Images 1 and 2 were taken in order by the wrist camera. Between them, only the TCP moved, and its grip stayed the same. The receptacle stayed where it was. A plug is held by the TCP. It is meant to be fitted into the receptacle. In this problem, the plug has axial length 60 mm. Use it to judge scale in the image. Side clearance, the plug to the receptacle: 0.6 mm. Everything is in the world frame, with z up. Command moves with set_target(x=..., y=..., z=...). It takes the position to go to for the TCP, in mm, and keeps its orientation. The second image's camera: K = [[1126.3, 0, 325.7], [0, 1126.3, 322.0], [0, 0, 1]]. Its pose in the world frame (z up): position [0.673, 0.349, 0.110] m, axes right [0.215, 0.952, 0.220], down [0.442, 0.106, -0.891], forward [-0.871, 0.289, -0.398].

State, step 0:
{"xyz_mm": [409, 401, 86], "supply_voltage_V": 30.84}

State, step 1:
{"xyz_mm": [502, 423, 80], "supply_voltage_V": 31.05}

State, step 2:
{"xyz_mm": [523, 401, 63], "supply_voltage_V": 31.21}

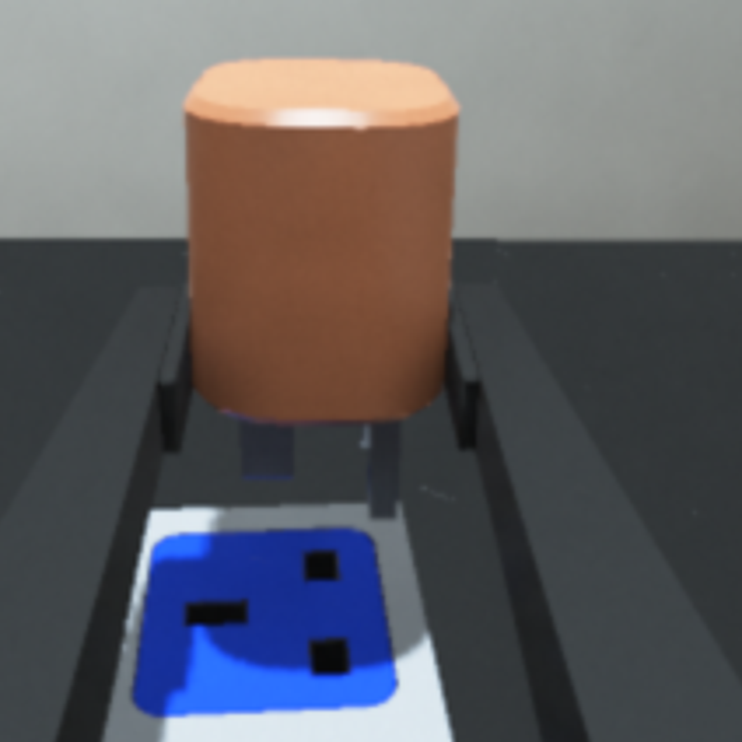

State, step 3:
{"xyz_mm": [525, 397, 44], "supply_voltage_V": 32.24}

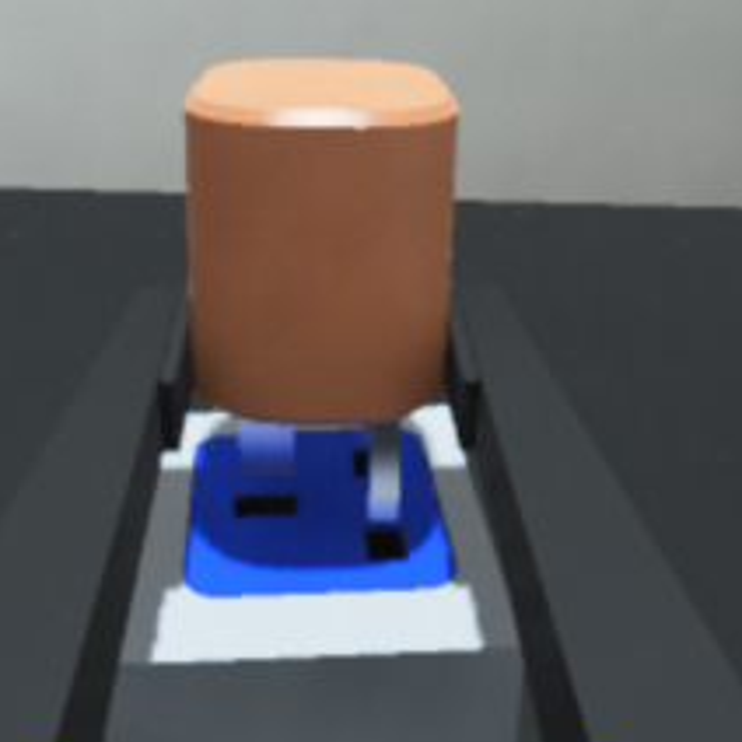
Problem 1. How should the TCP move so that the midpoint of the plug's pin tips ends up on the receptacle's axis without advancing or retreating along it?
set_target(x=529, y=396, z=44)
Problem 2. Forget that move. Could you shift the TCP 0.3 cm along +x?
set_target(x=528, y=397, z=44)
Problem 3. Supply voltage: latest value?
32.24 V
